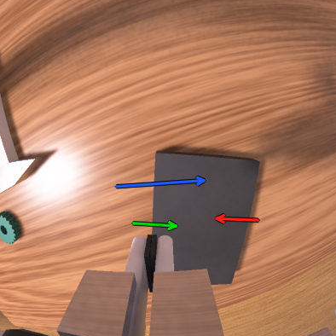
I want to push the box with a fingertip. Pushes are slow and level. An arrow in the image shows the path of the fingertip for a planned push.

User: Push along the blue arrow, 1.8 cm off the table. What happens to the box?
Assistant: It slides, and turns clockwise by about 30° (seen from above).

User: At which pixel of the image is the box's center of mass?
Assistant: [199, 227]

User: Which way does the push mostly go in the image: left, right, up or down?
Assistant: right

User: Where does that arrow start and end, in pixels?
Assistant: From [116, 186] to [204, 180]
